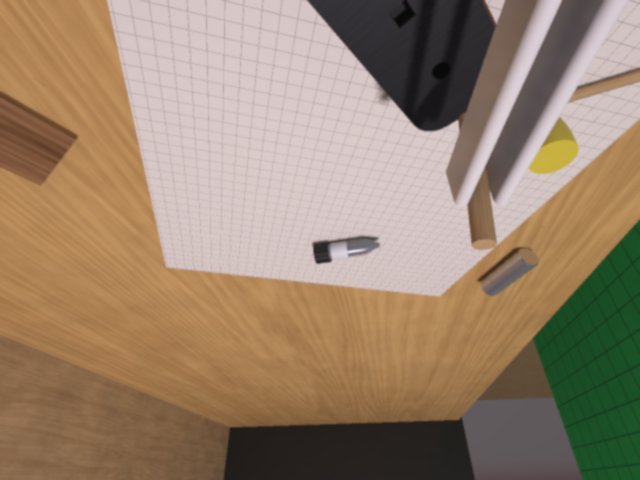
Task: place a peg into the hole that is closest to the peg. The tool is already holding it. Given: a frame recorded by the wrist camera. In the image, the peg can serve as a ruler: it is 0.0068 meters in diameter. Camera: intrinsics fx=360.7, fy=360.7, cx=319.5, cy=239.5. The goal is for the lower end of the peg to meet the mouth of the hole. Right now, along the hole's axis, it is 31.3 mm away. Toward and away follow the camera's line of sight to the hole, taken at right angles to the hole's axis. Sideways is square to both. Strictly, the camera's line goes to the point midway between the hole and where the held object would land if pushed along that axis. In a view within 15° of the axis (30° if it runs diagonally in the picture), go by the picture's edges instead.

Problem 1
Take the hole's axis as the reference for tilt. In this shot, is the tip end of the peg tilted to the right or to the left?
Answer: It's tilted to the right.
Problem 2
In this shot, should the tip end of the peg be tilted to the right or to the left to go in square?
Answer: It should be tilted to the left.
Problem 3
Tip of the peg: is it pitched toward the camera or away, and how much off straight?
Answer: Toward, 4°
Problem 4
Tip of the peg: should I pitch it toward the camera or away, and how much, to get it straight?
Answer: Away, 4°
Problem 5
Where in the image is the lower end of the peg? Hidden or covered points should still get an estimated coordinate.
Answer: (468, 118)
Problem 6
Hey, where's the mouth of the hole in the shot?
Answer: (441, 70)
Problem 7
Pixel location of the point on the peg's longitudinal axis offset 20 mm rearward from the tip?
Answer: (474, 163)
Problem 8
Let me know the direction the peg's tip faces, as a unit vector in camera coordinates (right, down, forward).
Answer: [0.09, -0.89, 0.45]
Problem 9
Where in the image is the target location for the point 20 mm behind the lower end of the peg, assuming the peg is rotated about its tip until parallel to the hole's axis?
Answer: (483, 157)
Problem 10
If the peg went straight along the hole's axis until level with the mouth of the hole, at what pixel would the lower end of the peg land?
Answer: (449, 70)
